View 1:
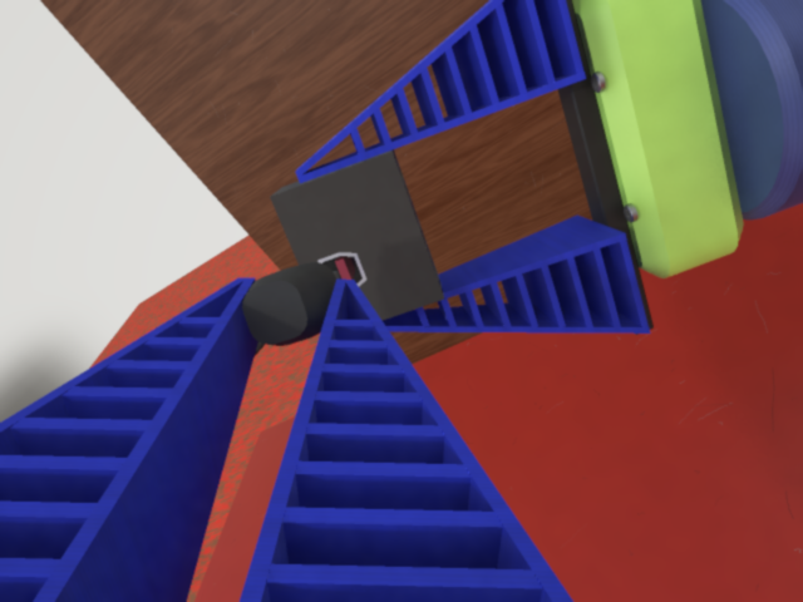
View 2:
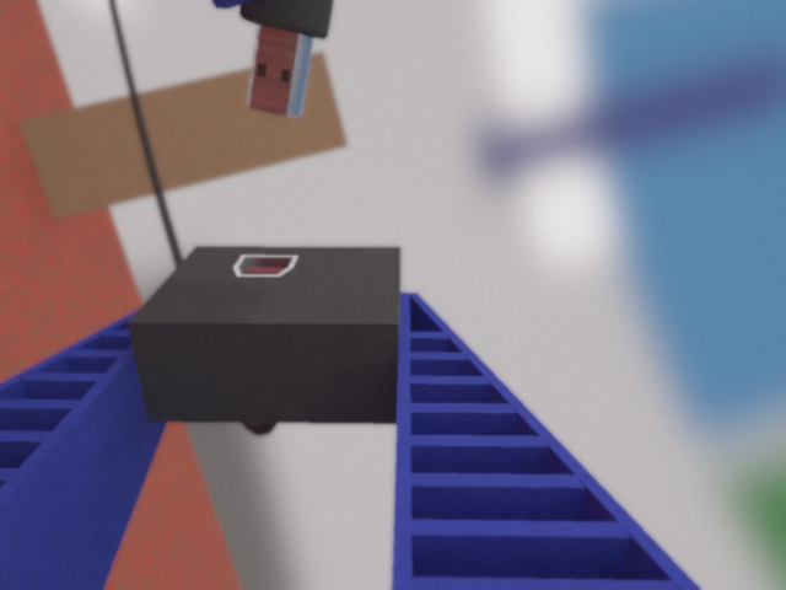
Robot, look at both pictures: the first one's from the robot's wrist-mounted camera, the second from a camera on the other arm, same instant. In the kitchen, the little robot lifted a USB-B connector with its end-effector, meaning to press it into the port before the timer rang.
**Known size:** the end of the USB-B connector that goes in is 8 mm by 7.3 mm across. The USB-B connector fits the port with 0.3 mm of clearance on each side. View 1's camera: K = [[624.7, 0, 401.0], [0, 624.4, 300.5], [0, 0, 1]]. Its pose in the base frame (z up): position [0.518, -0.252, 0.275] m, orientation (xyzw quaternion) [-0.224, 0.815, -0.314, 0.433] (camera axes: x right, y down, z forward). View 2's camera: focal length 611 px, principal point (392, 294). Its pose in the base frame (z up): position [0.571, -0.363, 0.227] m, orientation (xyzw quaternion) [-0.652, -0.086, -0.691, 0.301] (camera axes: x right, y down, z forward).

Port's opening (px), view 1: (343, 272)
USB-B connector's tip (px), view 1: (326, 289)
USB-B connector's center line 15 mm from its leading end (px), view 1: (303, 300)
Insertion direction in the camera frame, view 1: [-0.01, -0.31, 0.95]
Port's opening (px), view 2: (264, 265)
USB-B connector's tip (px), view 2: (272, 111)
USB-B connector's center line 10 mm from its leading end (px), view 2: (282, 43)
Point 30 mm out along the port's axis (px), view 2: (245, 83)
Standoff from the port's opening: 25.9 mm
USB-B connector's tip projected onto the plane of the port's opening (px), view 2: (285, 265)
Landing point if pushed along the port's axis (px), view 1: (337, 259)

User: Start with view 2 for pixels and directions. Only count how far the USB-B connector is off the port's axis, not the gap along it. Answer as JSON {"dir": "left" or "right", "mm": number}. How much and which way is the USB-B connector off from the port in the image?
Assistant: {"dir": "right", "mm": 3.7}

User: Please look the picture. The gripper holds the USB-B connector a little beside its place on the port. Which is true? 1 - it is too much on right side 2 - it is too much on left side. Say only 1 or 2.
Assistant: 1

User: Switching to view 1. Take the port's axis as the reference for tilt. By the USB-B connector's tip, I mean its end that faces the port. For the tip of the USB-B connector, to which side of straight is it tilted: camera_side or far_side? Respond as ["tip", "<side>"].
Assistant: ["tip", "far_side"]

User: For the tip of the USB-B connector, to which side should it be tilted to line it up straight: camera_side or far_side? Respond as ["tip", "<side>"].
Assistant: ["tip", "camera_side"]

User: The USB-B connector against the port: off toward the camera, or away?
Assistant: toward the camera
